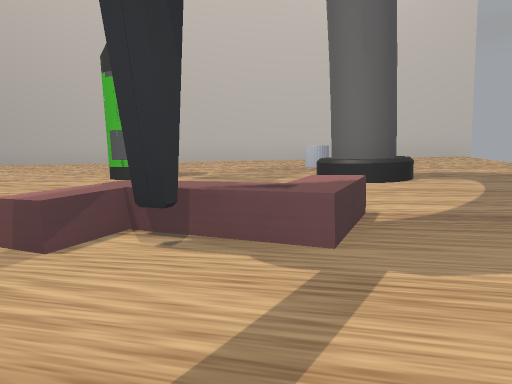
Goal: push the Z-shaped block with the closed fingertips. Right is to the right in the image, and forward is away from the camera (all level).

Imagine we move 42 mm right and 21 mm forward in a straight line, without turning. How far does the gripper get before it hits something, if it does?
About 19 mm
